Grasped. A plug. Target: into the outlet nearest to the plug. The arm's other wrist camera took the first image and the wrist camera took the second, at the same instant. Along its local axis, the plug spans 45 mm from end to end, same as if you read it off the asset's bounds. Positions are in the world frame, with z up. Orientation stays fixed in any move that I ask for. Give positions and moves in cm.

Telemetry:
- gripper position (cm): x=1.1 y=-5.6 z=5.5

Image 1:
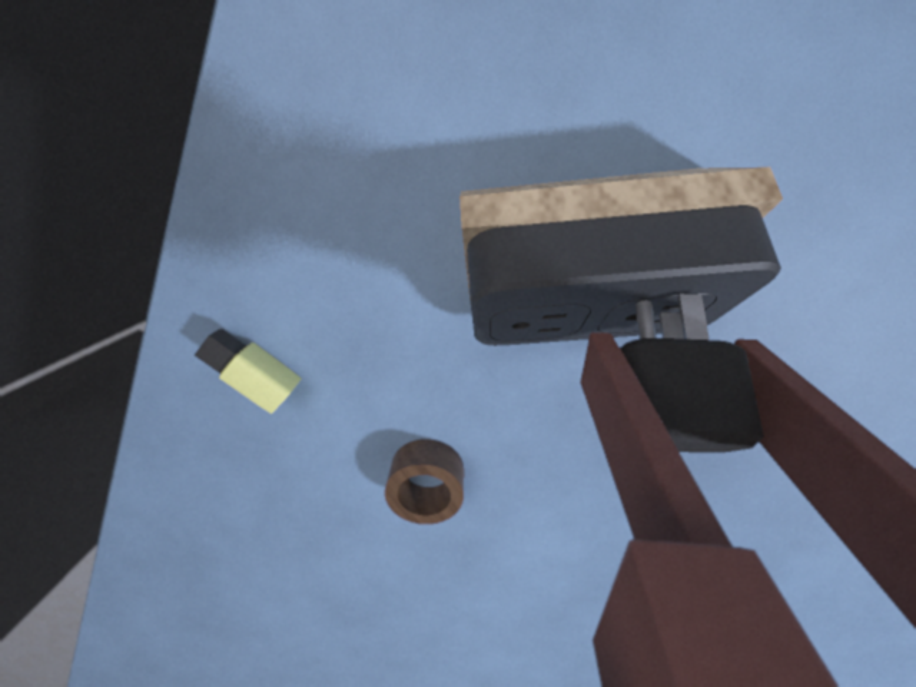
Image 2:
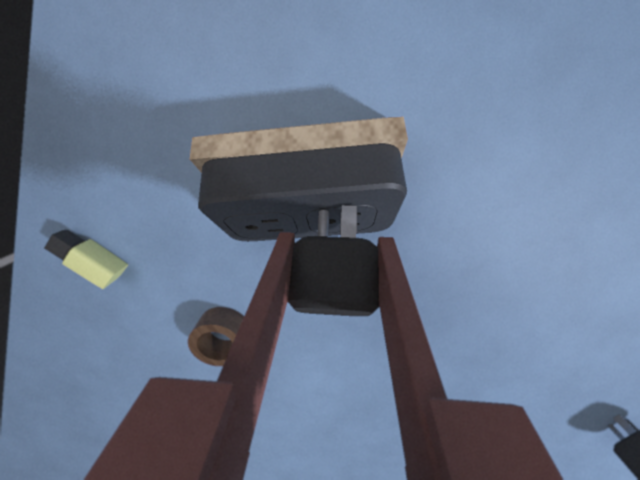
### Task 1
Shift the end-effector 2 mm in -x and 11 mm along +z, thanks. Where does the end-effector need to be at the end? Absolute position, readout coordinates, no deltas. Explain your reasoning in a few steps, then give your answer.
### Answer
Now at x=1.1 y=-5.6 z=5.5
Move by x=-0.2 y=0.0 z=1.1
x: 1.1 - 0.2 = 0.9
y: -5.6 + 0.0 = -5.6
z: 5.5 + 1.1 = 6.6
Final answer: x=0.9 y=-5.6 z=6.6
